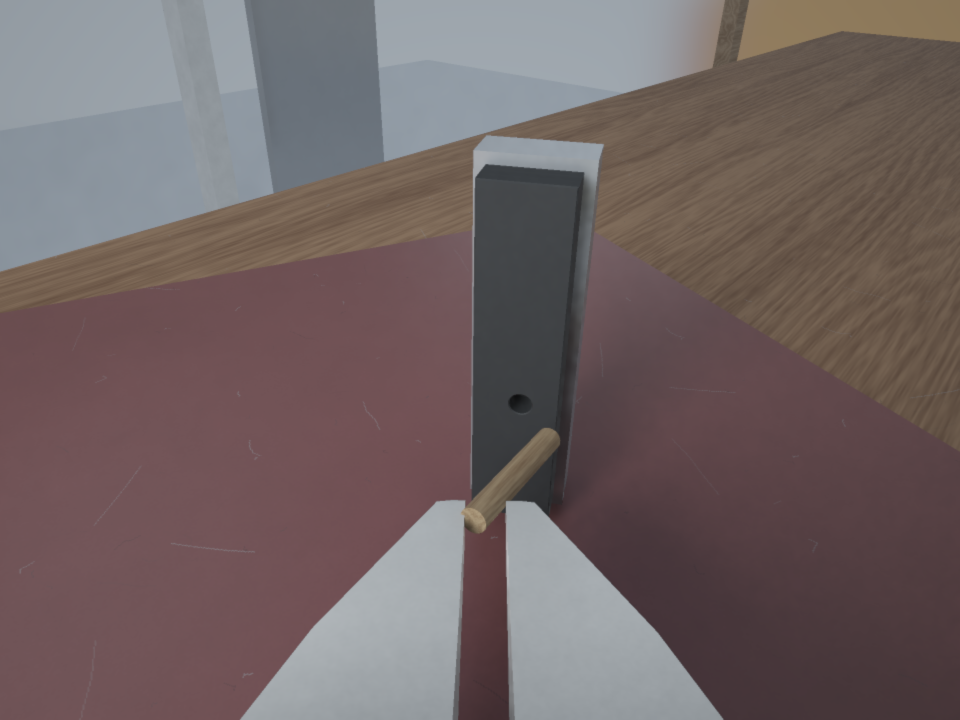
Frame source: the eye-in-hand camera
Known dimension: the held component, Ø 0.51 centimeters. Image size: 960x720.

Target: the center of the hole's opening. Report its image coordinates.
(520, 404)

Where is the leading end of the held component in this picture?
(549, 438)

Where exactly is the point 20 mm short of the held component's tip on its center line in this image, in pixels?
(505, 485)

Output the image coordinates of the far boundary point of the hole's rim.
(518, 413)

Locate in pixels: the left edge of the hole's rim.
(509, 401)

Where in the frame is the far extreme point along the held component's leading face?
(546, 448)

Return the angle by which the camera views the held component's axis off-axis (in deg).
36

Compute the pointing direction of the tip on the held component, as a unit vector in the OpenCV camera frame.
[0.49, -0.34, 0.80]

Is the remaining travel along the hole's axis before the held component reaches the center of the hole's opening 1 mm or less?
no

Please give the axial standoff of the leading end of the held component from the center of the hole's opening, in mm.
11

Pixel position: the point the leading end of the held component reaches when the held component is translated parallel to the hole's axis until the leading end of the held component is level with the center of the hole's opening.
(556, 409)

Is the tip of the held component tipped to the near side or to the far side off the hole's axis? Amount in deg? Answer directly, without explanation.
6° to the far side

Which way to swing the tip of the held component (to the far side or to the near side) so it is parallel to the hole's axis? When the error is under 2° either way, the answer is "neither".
near side

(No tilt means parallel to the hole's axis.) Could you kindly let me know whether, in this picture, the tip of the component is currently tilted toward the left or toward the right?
The tip is tilted toward the right.

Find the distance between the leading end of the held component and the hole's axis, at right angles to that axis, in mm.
8
